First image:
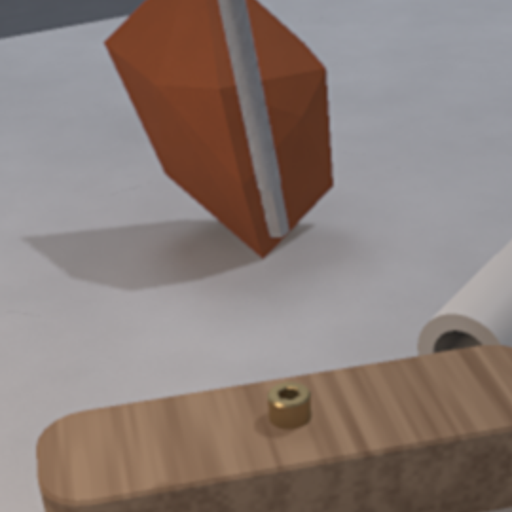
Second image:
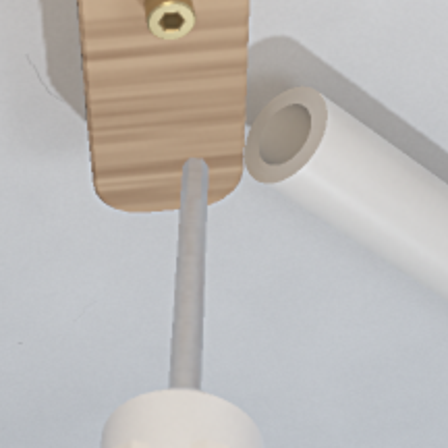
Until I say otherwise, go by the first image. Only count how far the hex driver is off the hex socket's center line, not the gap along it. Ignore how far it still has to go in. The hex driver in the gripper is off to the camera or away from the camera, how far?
To the camera, 0.8 mm.
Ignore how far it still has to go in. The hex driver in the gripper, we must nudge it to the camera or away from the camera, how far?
Away from the camera, 0.8 mm.
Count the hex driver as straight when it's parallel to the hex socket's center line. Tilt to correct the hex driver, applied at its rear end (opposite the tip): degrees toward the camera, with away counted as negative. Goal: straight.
-11°
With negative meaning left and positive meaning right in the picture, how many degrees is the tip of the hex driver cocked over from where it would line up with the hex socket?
7°
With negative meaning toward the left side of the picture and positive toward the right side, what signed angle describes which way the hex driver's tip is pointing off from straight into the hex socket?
+7°
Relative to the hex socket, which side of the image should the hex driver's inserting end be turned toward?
Left
